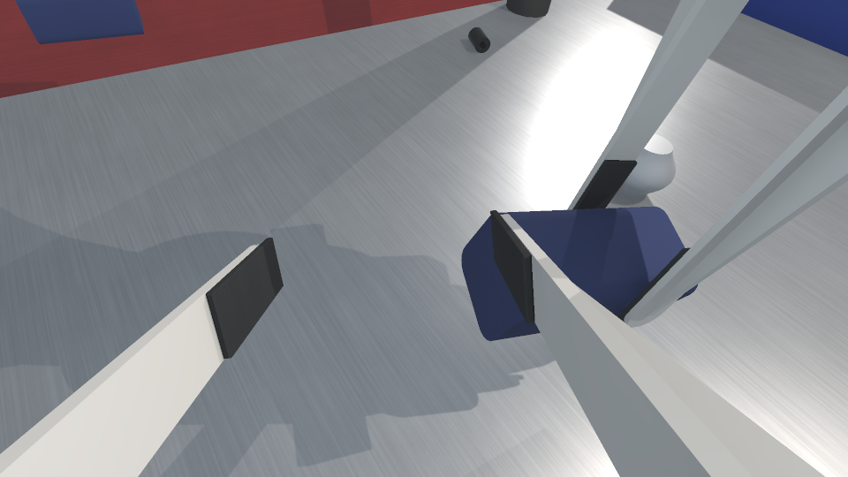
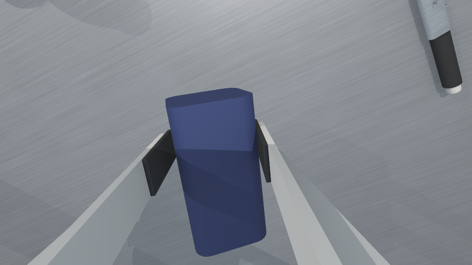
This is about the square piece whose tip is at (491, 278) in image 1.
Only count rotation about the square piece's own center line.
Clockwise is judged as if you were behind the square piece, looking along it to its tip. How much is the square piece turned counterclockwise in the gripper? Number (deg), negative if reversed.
14.6
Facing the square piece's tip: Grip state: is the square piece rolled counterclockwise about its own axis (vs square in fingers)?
No
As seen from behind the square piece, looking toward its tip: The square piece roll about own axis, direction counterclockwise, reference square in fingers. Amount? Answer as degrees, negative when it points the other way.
14.6
